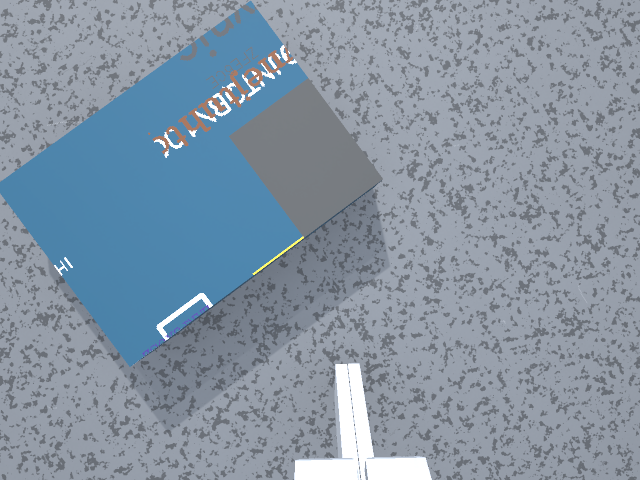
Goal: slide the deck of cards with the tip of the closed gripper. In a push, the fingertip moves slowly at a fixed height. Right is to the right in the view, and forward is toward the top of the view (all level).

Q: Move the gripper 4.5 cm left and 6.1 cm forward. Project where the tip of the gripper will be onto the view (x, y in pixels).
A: (206, 190)

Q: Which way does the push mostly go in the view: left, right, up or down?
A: up

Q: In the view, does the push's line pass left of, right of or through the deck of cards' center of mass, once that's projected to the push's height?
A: Through it

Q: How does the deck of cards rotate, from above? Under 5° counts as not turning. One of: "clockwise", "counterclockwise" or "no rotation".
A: no rotation
